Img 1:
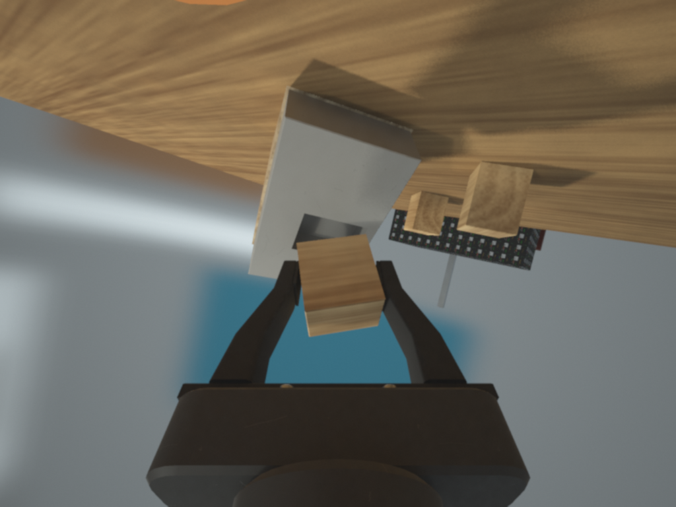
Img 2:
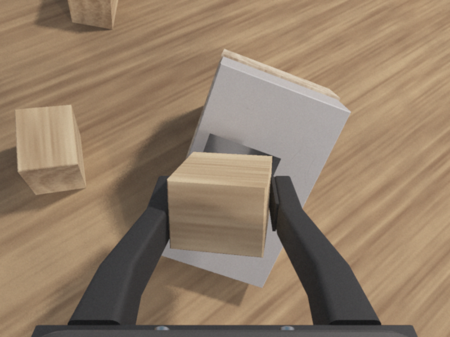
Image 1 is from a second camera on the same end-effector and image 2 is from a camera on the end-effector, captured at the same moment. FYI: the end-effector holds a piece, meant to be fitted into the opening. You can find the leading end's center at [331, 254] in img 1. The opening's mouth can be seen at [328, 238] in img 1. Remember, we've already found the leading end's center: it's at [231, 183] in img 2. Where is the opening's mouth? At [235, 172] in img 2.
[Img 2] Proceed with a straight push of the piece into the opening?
No. Tilt the piece's rear end 7.5° to the right and 4.0° away from the viewer, pivoting on its leading end. Twist it 19.8° clockwise, as seen from its rear end. Shift the piece 1.5 mm to the right and 0.5 mm toward the viewer. Then slide it straight in.
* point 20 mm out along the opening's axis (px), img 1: [329, 264]
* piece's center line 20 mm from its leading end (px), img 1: [337, 283]
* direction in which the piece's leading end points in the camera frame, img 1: [-0.17, -0.79, 0.59]
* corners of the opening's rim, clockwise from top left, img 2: [209, 133], [281, 158], [258, 208], [191, 184]
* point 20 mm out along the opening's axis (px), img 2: [234, 188]
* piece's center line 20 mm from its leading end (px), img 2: [224, 198]
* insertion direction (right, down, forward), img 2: [0.04, -0.38, 0.93]
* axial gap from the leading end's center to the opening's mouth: 13.1 mm
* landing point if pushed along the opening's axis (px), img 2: [232, 172]
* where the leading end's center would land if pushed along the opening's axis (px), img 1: [331, 238]

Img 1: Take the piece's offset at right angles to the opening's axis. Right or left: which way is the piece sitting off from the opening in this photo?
right

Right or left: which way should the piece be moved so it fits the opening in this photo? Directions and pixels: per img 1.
left

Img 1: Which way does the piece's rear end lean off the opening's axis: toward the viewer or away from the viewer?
away

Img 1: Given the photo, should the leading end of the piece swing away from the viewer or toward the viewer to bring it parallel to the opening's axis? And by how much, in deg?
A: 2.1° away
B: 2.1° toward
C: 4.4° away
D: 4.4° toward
C
